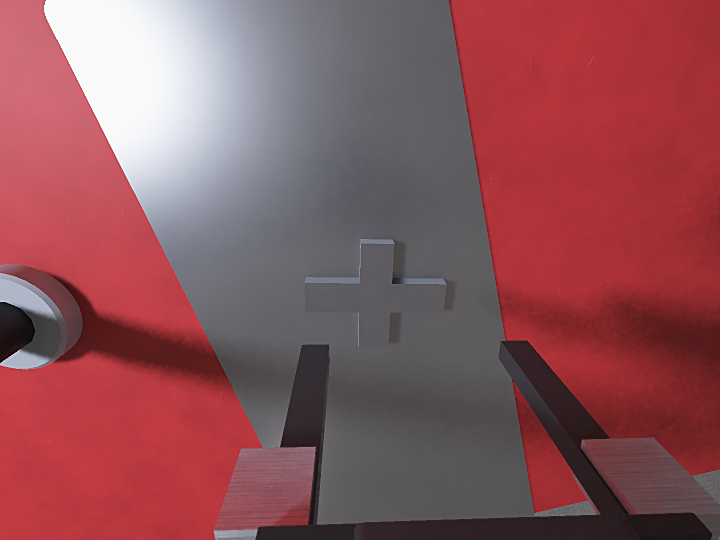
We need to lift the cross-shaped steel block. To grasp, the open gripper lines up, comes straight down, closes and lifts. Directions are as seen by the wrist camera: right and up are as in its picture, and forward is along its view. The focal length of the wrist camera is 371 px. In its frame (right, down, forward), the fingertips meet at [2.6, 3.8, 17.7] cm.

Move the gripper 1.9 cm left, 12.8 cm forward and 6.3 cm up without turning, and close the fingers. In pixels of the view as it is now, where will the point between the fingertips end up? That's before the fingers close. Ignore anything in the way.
[368, 240]

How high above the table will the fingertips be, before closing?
0.1 cm

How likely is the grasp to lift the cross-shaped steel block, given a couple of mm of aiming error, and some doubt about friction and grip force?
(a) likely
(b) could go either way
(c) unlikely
b

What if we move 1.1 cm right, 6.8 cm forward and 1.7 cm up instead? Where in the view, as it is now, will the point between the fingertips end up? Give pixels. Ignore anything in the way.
[415, 301]

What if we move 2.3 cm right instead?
[461, 349]

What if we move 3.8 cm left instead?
[334, 349]

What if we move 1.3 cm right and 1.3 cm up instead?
[441, 322]
